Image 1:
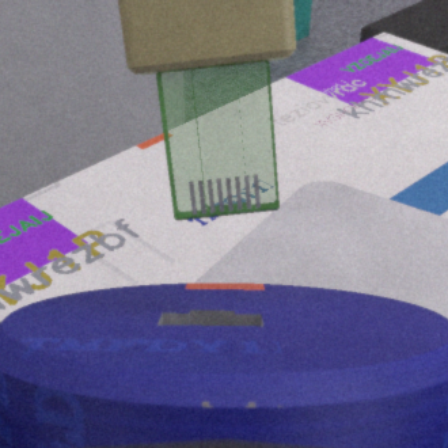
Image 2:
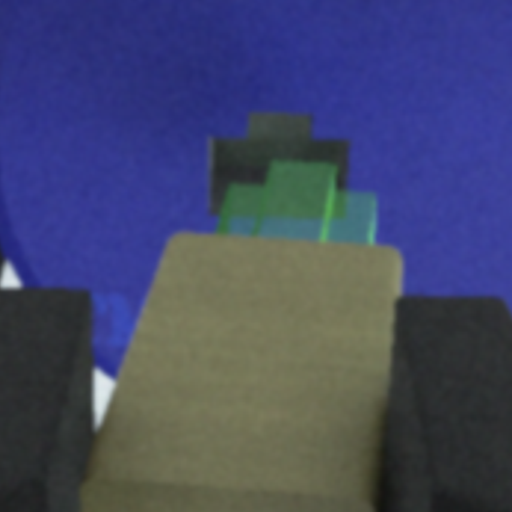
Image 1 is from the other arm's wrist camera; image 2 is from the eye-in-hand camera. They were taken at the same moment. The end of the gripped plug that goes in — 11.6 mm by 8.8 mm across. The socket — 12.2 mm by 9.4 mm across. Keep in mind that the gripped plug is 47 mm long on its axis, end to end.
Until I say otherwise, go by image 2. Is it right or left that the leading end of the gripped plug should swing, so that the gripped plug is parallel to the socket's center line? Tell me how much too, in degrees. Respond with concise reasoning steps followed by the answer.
Leading end at (301, 225)
30 mm back along its center line: (259, 417)
If it were straight, that would be at (312, 380)
The difference has a component of 55.6 px left
At about 15.43 px/mm, that's 55.6 / 15.43 = 3.6 mm
Its back end leans asin(3.6 / 30) = 7° that way, so its leading end points right
Final answer: Left, 7°

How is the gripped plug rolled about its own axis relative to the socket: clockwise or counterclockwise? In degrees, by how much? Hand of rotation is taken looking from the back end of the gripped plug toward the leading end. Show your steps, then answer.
Across its leading end, its midline runs from (230, 220) to (373, 229)
Matched to the socket, that would run from (230, 220) to (373, 229)
So it's rolled about 0°
Final answer: 0°

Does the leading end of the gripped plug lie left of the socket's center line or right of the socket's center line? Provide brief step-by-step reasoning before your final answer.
Leading end at (301, 225), socket at (278, 178)
Gap along the axis ≈ 12.4 mm
Pushed straight in, it lands at (298, 177)
Its miss has a component of 19.8 px right
Scale that way ≈ 11.47 px/mm
Offset = 19.8 / 11.47 = 1.7 mm
Final answer: Right

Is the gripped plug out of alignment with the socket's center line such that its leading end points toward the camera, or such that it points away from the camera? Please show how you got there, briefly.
If it were straight, the gripped plug would be seen about 19° from end-on
It's seen about 25° from end-on
Its back end leans 25 - 19 = 6° away from the camera, so its leading end points toward the camera
Final answer: Toward
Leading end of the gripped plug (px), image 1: (227, 211)
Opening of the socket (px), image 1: (211, 319)
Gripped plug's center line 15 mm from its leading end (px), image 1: (212, 66)
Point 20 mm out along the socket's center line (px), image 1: (212, 140)
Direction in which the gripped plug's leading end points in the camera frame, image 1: [0.10, 0.91, 0.40]
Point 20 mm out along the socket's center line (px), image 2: (281, 259)
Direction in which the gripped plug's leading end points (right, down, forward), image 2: [0.13, -0.55, 0.82]
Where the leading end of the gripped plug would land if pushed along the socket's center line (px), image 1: (225, 319)

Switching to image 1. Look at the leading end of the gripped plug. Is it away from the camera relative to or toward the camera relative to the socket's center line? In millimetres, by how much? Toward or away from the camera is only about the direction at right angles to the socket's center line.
Away, 0.1 mm
